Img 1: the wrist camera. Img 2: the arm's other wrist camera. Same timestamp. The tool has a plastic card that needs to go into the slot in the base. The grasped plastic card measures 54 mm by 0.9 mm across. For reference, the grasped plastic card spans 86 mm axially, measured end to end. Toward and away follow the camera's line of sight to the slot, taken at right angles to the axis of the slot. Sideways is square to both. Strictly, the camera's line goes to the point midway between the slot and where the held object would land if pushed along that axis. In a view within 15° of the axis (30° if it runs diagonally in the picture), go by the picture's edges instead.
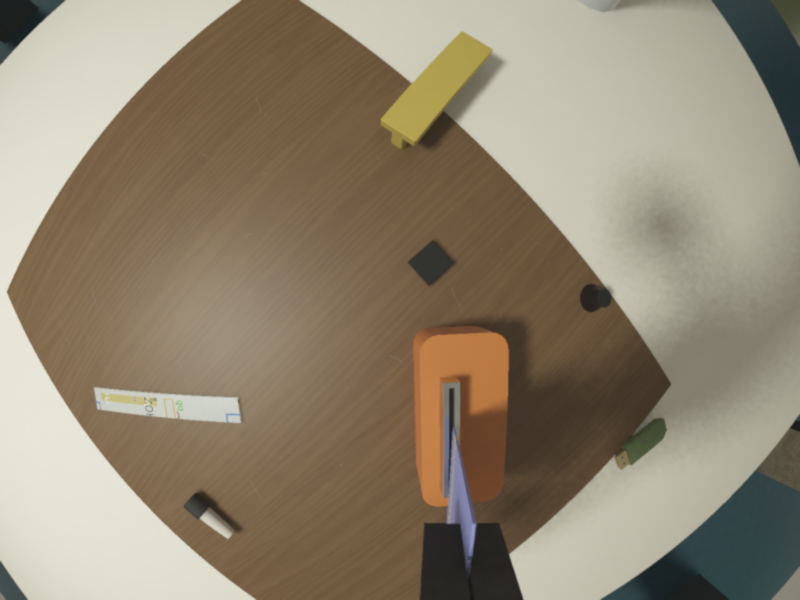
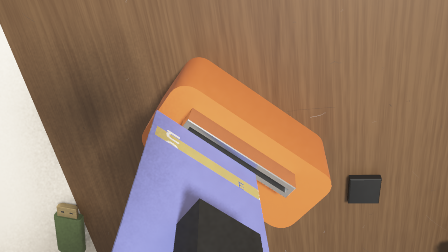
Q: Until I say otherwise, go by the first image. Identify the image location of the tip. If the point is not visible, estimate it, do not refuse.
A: (450, 479)
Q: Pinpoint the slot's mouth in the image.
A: (451, 444)
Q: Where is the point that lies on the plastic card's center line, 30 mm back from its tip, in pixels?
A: (454, 508)
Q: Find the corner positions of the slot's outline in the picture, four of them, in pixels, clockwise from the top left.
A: (448, 388), (454, 387), (453, 493), (448, 493)
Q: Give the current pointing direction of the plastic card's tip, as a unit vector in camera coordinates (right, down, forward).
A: [0.08, 0.06, 0.99]
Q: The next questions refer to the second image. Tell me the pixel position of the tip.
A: (207, 143)
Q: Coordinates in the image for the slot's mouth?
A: (239, 160)
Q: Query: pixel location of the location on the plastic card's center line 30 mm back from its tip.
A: (207, 183)
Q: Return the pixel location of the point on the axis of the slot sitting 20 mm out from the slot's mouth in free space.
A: (235, 188)
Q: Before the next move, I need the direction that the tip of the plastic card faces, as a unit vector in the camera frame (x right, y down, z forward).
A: [-0.03, -0.45, 0.89]
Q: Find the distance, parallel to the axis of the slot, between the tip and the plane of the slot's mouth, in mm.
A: 3.3 mm
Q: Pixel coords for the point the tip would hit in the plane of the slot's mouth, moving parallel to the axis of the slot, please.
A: (208, 139)
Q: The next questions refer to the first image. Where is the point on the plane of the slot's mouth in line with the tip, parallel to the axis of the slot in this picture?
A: (449, 475)
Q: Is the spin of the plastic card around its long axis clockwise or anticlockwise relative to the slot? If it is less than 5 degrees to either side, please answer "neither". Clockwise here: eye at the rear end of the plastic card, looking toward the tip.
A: neither
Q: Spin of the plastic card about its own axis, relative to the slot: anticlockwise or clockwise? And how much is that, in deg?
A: Clockwise, 3 degrees
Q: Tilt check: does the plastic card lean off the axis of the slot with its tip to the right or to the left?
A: Right
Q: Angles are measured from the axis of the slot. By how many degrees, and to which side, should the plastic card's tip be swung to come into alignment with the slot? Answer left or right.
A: 5 degrees, left
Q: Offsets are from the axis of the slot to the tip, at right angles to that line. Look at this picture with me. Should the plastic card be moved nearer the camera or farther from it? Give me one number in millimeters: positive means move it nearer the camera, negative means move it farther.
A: +16.0 mm
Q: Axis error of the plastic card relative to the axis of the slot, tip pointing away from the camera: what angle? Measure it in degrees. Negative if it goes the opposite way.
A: 7
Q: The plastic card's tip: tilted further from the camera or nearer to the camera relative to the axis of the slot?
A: Further
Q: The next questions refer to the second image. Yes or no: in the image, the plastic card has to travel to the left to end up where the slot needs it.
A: No
